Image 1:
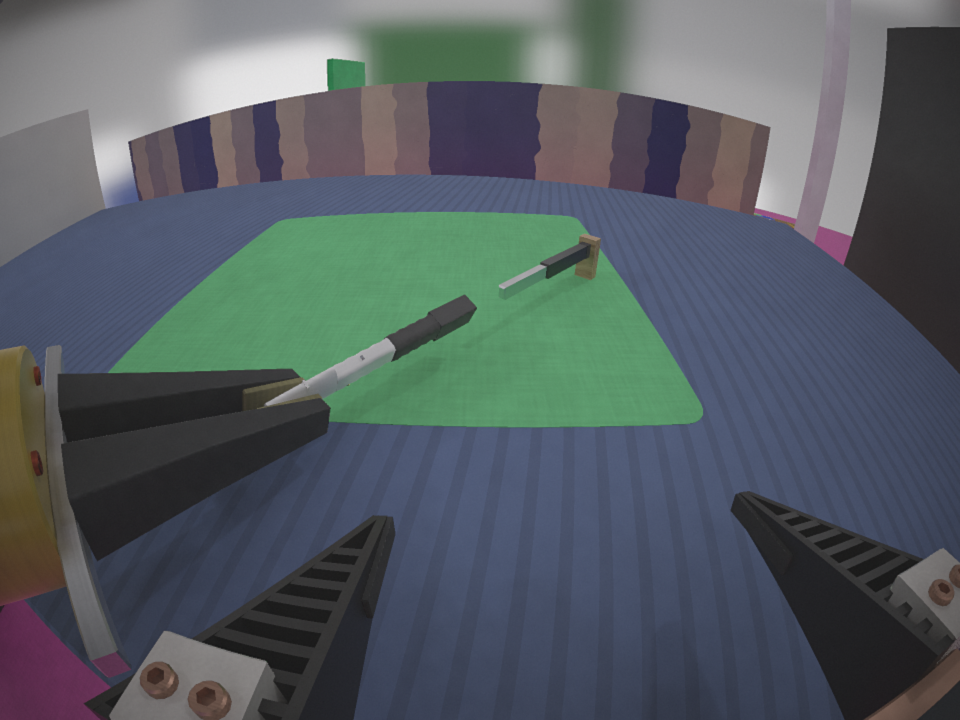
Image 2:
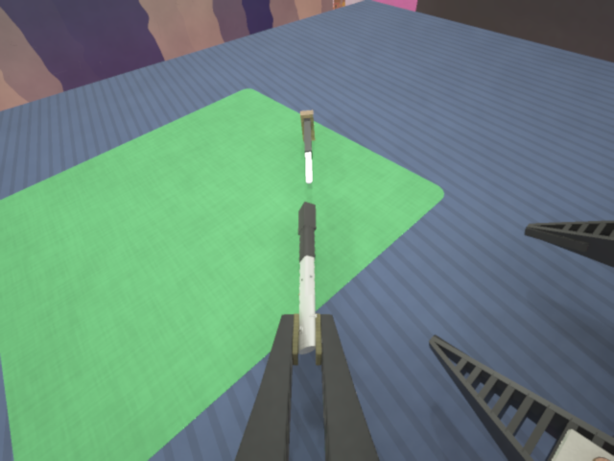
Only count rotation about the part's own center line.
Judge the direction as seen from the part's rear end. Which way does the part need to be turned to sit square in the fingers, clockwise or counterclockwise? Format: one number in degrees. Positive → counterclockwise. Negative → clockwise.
24
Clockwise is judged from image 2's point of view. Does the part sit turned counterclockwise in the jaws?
no
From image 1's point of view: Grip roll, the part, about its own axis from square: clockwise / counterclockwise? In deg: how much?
clockwise, 24°
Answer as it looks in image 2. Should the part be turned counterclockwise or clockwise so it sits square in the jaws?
counterclockwise
